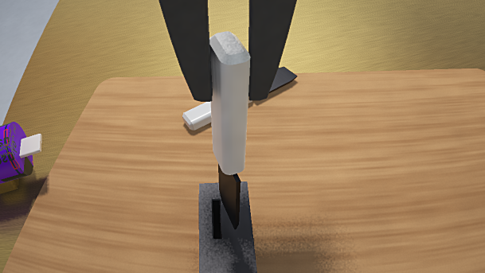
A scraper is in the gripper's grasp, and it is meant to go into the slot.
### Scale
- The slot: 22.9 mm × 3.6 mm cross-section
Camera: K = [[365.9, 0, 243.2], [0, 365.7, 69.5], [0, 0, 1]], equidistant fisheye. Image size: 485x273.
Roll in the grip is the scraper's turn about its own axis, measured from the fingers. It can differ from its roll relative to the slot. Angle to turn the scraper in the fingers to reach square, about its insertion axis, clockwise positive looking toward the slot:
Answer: +20.1°
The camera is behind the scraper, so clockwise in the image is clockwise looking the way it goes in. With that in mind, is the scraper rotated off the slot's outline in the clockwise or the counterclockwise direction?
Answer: It's rotated off in the counterclockwise direction.
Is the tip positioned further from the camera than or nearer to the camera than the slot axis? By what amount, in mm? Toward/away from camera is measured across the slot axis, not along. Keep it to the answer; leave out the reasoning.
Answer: nearer, 1.4 mm
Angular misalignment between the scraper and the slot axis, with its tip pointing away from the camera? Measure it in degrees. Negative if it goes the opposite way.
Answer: 2.3
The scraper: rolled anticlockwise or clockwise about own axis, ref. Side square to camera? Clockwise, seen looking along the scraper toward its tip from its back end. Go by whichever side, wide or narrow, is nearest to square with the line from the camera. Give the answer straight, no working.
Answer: anticlockwise
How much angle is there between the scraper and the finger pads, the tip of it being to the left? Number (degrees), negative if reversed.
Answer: 1.5
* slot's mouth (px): (216, 218)
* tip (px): (228, 214)
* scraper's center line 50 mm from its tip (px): (228, 148)
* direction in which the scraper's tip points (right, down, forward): [-0.03, 0.79, 0.61]
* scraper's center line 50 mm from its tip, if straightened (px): (226, 144)
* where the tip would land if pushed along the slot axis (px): (228, 219)
